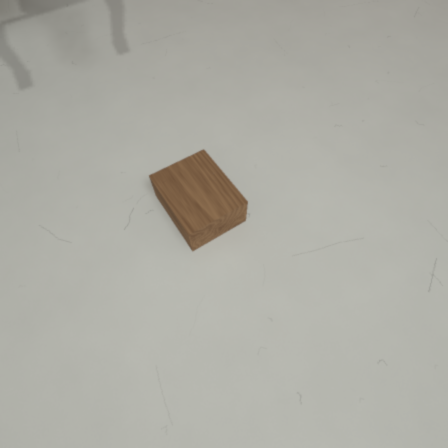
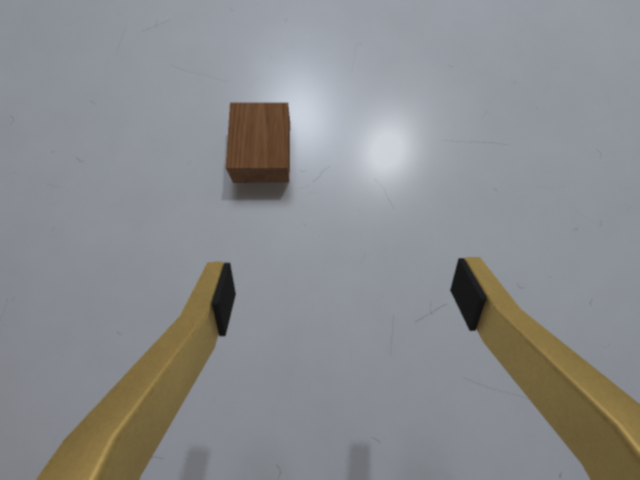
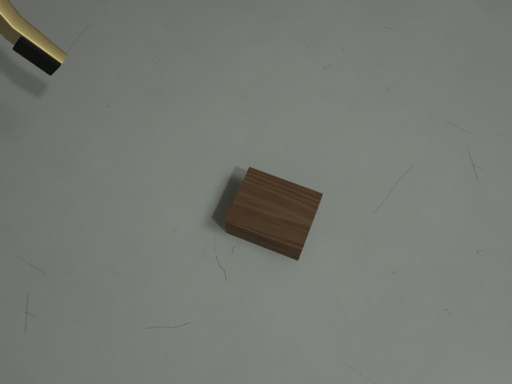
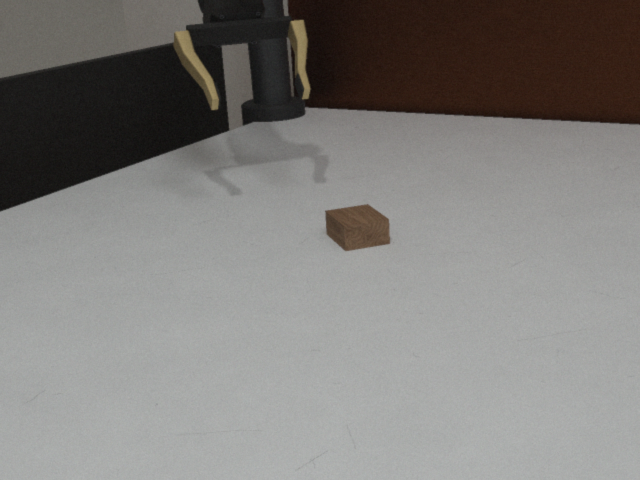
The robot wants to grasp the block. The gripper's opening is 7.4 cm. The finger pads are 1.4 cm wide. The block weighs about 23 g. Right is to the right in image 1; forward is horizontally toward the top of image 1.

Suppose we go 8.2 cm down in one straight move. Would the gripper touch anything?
No
